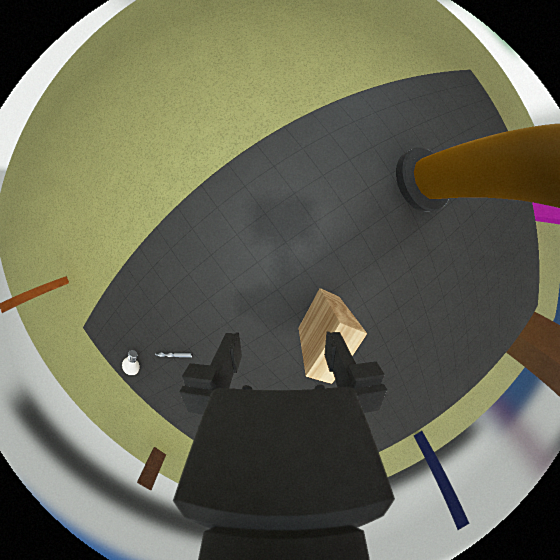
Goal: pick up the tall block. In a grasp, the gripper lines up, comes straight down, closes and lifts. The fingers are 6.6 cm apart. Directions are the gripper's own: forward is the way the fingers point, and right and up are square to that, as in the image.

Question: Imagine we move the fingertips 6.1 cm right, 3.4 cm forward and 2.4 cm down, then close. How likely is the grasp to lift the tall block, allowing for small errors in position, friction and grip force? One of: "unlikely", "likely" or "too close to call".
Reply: unlikely
